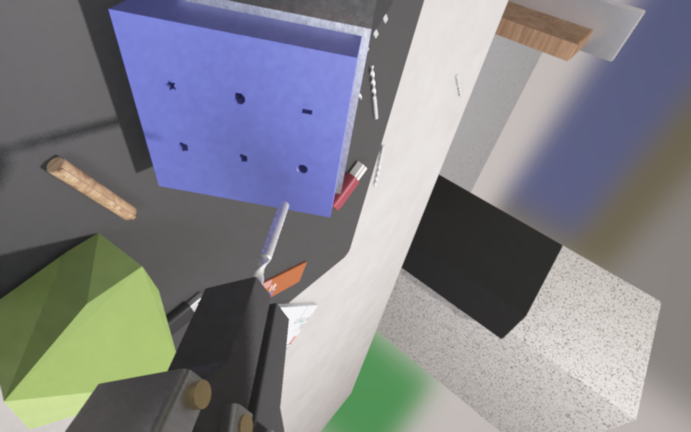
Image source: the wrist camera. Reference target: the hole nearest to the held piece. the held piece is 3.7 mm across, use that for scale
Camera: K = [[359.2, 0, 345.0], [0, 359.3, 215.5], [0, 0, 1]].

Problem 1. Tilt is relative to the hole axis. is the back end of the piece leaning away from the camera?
no

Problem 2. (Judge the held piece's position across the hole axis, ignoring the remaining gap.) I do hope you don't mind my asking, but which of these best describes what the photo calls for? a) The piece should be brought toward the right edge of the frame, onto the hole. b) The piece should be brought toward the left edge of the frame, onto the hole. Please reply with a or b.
a
